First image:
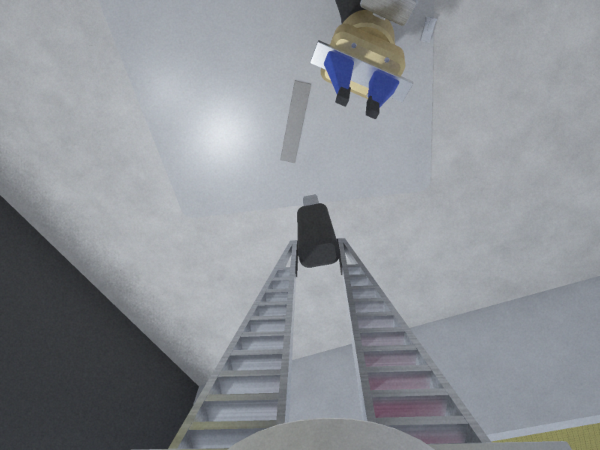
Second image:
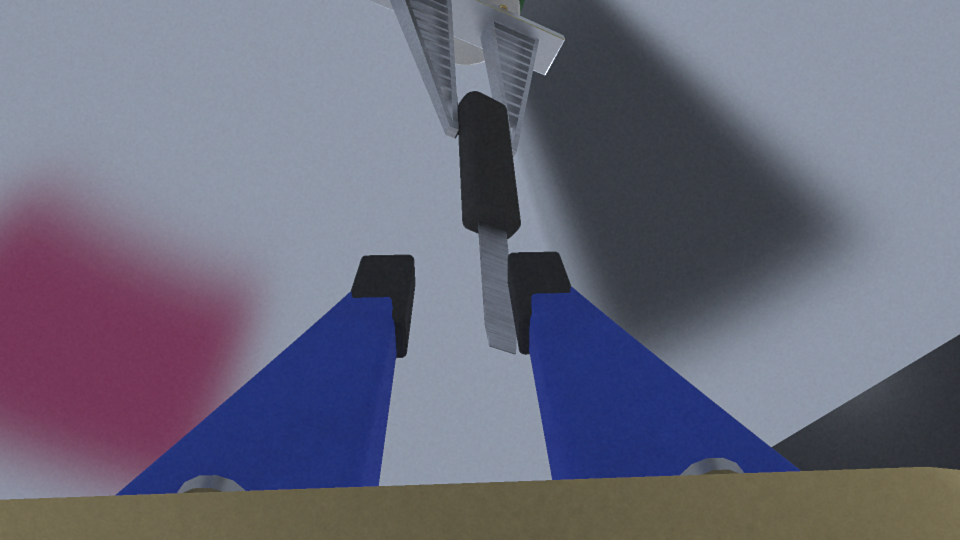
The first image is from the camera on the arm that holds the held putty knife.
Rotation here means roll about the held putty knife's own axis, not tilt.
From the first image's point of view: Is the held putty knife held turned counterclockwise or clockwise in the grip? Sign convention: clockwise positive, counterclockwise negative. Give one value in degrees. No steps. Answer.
-7.2

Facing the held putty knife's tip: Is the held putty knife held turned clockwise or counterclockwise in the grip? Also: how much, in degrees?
Clockwise, 7.2°

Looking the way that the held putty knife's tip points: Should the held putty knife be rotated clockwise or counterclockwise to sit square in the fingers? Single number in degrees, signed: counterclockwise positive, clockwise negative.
-7.2
